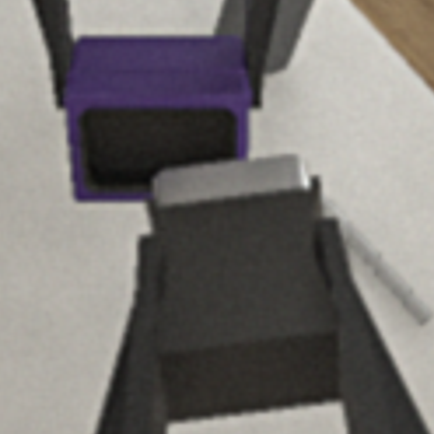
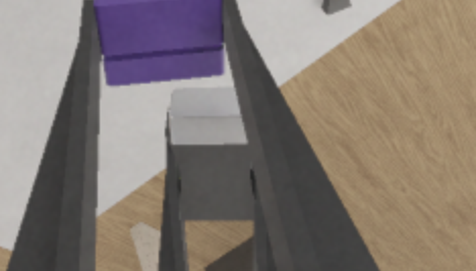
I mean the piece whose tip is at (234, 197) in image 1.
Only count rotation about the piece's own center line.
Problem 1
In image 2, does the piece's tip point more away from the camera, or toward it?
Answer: Toward
